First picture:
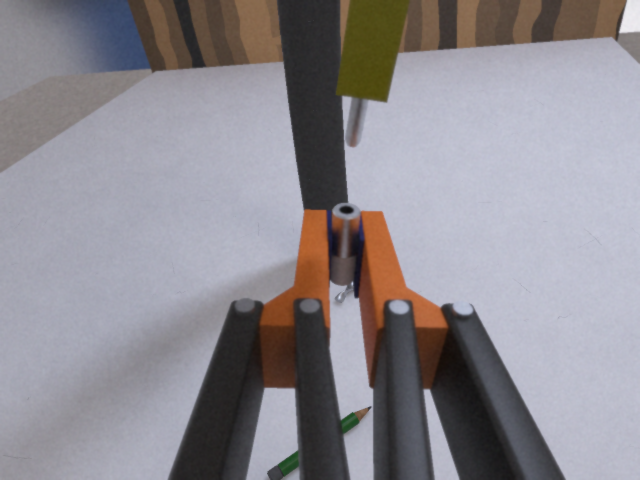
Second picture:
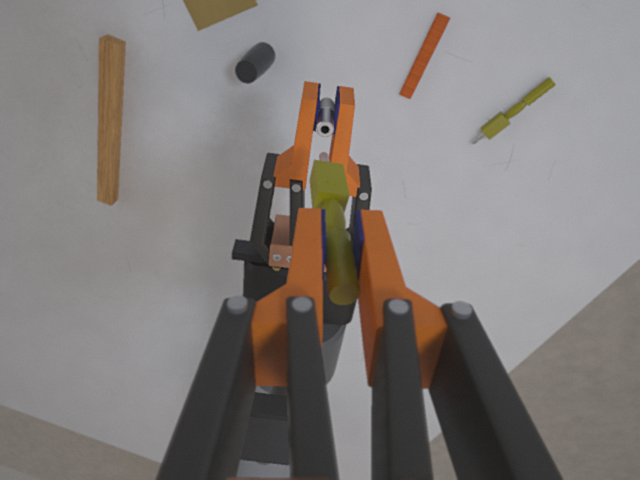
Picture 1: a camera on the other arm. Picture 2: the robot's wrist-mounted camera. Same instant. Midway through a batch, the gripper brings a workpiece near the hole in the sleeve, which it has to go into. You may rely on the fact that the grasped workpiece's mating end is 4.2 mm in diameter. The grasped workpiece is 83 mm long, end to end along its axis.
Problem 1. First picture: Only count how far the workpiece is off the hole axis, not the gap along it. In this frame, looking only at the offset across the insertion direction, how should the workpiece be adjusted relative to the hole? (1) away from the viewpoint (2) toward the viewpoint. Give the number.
1
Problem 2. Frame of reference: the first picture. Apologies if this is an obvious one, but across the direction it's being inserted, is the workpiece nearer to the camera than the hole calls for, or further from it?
nearer
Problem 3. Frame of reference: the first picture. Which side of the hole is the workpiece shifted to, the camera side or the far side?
The camera side, 1 mm.
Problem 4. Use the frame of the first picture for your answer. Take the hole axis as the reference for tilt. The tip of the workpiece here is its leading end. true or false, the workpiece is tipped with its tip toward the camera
true
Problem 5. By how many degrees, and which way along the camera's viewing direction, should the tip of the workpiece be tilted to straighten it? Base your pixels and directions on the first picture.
2° away from the camera
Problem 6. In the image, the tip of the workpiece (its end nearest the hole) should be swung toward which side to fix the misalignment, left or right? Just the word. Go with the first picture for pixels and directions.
right
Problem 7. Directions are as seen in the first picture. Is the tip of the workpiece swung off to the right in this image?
No.
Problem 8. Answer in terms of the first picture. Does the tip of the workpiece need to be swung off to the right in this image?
Yes.
